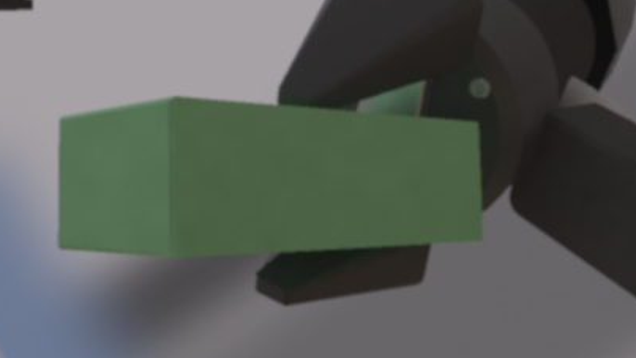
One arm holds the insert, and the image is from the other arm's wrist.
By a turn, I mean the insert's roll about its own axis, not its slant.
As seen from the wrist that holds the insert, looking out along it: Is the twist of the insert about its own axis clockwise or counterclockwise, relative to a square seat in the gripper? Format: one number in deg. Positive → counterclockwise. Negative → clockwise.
-29

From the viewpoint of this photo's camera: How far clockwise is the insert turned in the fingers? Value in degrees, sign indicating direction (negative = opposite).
-29

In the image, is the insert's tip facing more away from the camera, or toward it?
toward
